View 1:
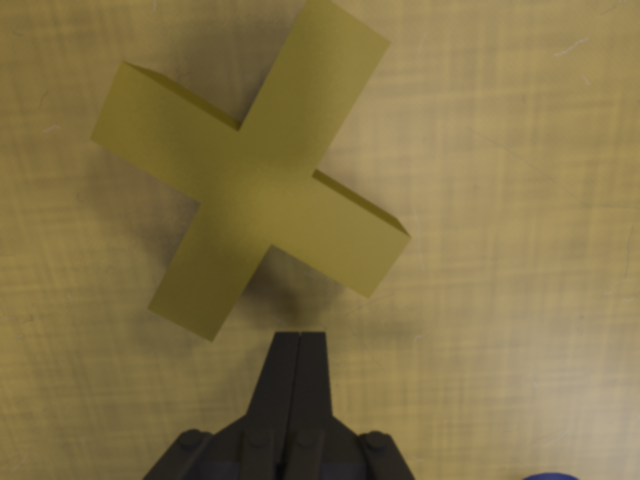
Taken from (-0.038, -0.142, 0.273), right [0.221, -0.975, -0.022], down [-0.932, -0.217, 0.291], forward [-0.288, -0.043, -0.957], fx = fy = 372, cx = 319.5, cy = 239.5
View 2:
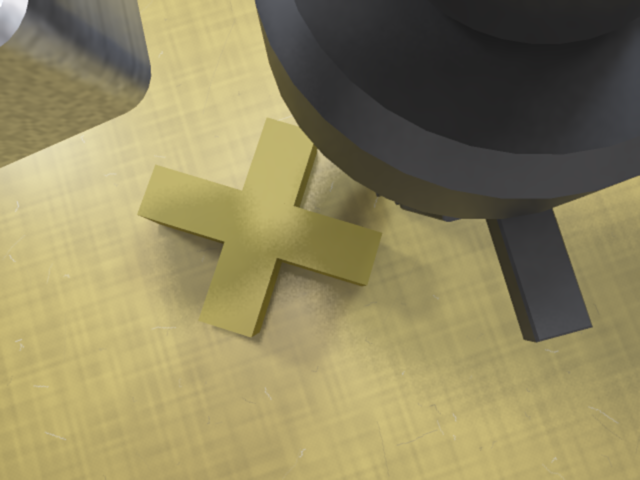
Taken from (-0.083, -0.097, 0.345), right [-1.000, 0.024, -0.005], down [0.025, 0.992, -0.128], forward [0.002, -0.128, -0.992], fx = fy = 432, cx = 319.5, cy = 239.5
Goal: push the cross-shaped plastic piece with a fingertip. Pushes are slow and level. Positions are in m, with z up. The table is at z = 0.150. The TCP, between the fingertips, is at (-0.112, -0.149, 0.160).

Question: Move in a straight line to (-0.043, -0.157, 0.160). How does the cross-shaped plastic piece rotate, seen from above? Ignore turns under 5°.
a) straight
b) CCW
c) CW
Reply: b
